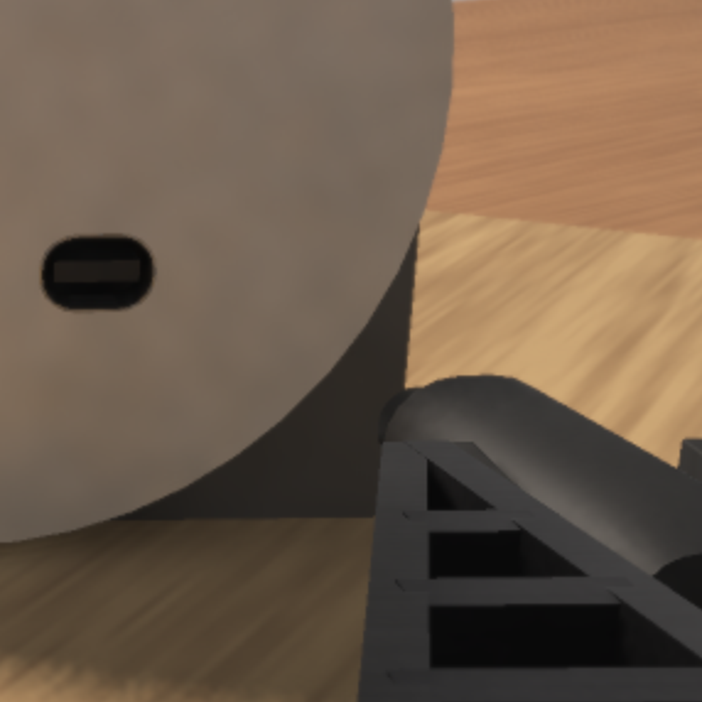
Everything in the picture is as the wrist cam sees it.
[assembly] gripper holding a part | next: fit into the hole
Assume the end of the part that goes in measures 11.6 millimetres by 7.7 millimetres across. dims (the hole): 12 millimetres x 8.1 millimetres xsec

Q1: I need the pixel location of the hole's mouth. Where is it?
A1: (97, 273)

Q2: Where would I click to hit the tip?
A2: (439, 424)

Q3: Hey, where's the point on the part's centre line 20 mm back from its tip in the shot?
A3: (538, 494)

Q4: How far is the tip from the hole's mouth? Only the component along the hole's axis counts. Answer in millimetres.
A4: 27.8 mm

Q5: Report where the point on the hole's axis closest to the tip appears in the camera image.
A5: (139, 349)

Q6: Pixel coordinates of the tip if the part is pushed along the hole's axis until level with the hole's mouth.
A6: (352, 337)

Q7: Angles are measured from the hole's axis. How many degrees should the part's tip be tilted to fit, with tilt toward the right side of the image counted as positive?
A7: 2.9°

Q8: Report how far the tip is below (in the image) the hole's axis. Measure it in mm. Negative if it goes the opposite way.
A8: 6.8

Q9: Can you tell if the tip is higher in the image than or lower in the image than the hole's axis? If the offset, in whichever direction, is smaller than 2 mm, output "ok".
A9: lower

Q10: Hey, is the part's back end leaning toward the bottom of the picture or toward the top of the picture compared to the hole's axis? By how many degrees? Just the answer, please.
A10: 3.7 degrees up

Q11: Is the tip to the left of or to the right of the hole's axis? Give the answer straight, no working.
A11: right

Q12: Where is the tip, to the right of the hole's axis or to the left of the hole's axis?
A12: right
